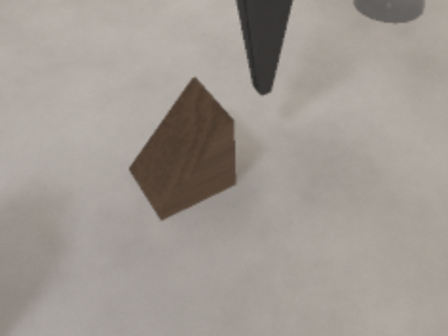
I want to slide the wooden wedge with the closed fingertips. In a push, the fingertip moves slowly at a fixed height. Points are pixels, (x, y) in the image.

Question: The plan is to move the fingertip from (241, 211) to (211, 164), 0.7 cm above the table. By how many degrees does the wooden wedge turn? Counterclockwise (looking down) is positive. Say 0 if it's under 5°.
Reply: 14

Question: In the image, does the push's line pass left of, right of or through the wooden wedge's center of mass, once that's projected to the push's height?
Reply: Right of it

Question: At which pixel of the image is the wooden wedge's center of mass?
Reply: (190, 152)

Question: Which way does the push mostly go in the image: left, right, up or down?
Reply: up
